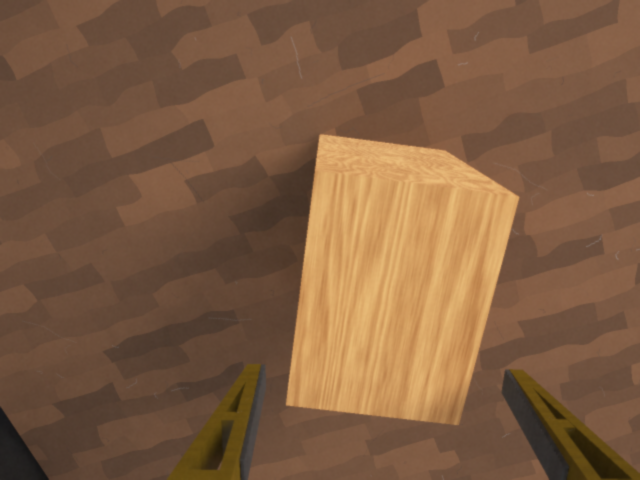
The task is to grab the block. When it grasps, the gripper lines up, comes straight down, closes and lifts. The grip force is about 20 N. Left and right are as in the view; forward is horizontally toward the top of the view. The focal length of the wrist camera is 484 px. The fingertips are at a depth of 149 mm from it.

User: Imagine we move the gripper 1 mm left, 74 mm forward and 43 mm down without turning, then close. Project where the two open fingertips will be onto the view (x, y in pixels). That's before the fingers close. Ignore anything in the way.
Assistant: [270, 119] and [482, 122]

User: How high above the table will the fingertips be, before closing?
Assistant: 46 mm

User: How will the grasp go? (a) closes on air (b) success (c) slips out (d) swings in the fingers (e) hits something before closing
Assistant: a
